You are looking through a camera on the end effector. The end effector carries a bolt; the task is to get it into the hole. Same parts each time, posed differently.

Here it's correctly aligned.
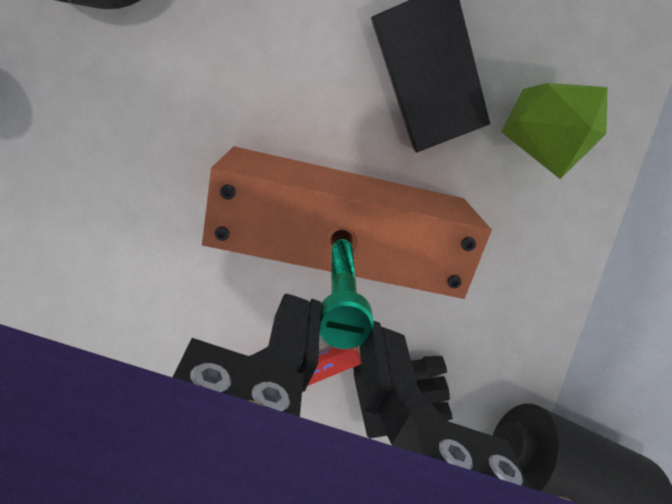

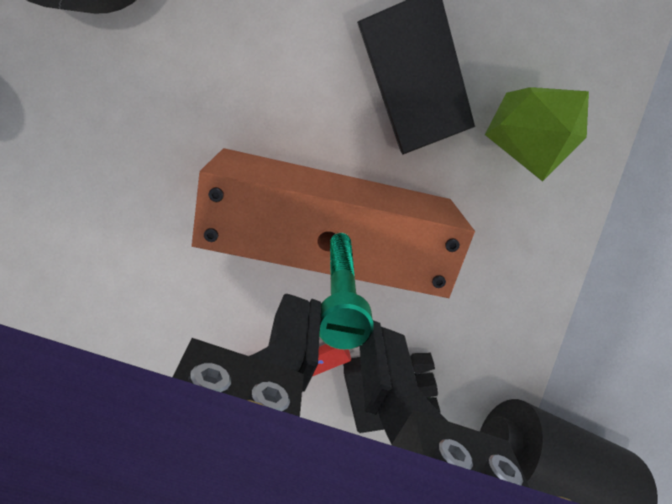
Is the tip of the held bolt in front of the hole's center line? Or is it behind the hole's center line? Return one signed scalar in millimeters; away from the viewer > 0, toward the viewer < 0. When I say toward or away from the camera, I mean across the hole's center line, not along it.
-3.7
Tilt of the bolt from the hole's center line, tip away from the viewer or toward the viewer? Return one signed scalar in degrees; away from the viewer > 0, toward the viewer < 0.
-3
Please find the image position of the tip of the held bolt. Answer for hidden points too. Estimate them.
(340, 241)
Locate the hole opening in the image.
(328, 243)
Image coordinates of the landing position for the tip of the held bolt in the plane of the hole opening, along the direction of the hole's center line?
(340, 231)
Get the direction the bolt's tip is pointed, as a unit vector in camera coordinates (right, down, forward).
[-0.01, -0.46, 0.89]

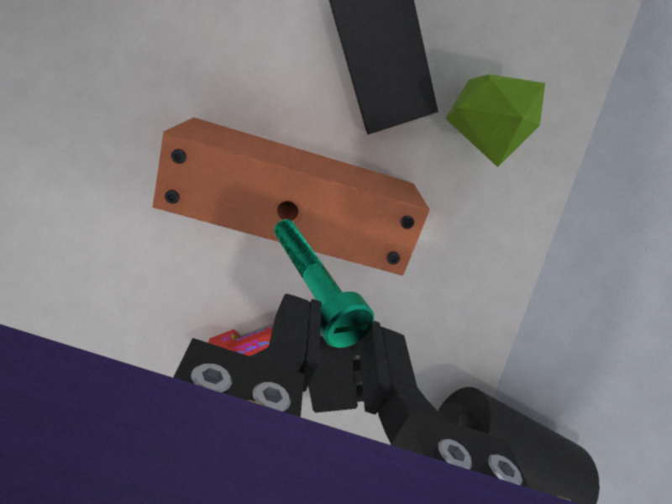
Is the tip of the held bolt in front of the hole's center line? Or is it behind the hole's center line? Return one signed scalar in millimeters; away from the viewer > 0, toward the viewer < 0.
-2.1
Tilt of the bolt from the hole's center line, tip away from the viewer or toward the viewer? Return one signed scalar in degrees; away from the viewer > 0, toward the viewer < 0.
-5
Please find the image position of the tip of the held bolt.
(284, 228)
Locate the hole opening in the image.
(287, 212)
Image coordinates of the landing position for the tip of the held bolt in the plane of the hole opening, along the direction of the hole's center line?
(290, 206)
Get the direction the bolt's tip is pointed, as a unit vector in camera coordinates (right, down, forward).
[-0.42, -0.55, 0.72]

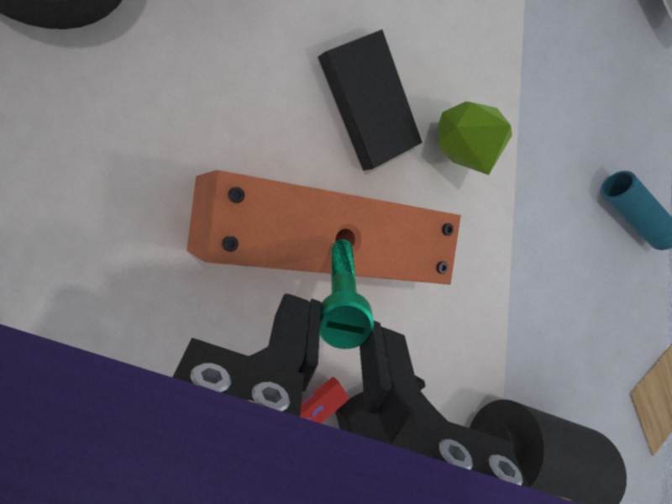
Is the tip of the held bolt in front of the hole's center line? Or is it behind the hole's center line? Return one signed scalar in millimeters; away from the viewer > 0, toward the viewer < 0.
-3.4
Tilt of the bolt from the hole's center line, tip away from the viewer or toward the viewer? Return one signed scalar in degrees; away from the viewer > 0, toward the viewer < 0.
22
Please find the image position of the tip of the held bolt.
(342, 248)
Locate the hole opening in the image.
(347, 240)
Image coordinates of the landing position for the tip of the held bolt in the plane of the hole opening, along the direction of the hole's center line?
(335, 247)
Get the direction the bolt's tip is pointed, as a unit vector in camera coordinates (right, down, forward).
[-0.01, -0.40, 0.91]

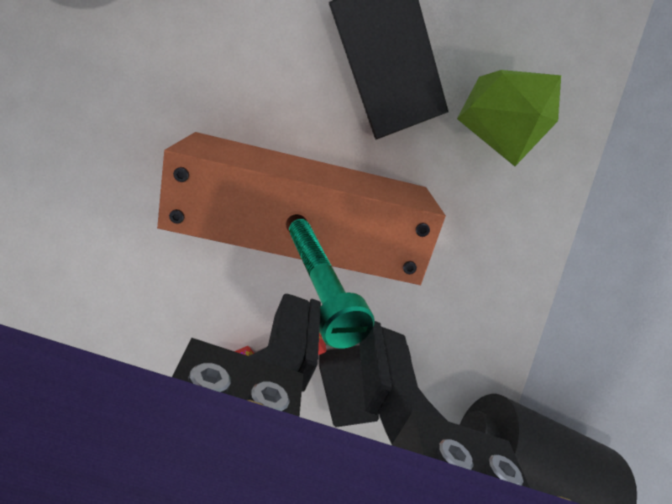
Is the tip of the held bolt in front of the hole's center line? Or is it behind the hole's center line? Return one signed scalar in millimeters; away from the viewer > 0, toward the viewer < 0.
-3.6
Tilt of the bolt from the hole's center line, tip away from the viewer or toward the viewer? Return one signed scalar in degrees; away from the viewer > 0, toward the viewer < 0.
-8
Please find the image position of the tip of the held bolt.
(299, 228)
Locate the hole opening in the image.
(296, 226)
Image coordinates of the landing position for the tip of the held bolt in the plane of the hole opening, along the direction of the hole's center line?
(301, 215)
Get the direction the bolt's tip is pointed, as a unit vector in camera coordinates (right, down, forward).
[-0.32, -0.56, 0.77]

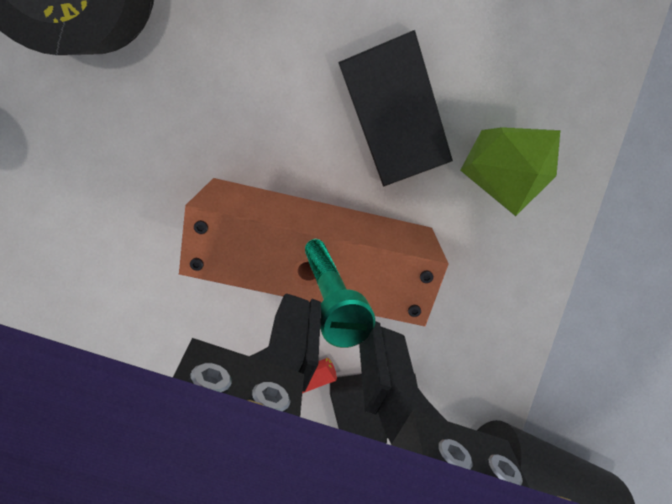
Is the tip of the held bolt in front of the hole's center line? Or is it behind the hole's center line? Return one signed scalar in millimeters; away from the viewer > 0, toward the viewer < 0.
-13.5
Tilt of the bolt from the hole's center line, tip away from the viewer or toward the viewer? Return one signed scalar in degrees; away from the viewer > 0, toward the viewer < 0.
3
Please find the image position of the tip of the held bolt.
(314, 248)
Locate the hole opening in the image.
(307, 273)
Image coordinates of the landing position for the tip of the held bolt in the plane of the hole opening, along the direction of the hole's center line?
(317, 234)
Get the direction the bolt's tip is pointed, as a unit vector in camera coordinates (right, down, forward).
[-0.21, -0.40, 0.89]

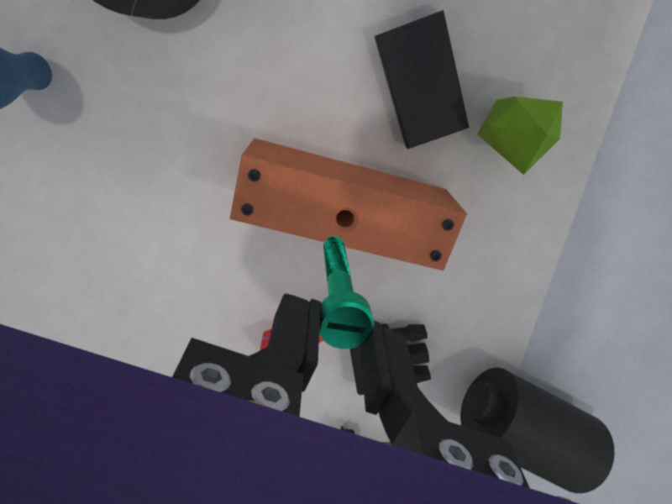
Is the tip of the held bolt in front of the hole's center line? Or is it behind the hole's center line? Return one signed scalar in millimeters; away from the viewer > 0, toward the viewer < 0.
-5.9
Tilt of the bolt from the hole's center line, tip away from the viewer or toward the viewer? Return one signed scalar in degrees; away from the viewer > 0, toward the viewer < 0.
-1
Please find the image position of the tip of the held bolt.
(333, 245)
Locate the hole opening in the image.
(345, 219)
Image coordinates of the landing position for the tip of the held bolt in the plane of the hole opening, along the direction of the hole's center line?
(331, 205)
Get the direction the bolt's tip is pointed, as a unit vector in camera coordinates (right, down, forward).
[-0.07, -0.43, 0.90]

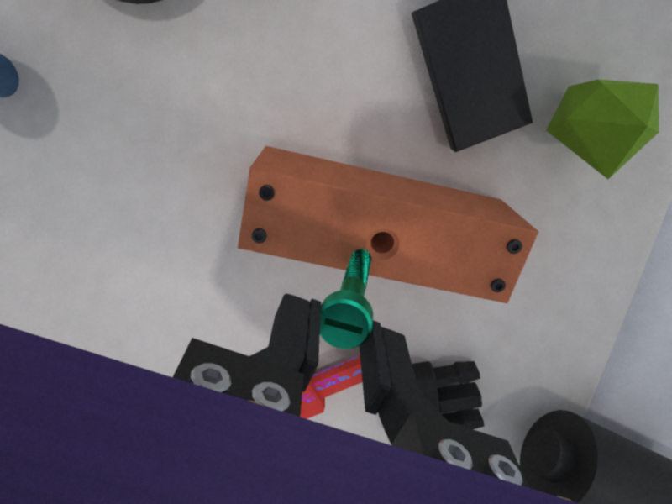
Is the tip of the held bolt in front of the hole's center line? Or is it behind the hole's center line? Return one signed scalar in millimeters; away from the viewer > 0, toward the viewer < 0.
2.5
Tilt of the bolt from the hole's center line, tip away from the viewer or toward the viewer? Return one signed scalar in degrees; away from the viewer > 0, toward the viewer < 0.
6
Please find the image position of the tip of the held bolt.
(361, 258)
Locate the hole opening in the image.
(382, 244)
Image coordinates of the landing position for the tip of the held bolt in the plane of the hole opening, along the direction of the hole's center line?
(361, 257)
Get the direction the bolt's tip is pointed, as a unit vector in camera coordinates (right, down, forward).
[0.14, -0.33, 0.93]
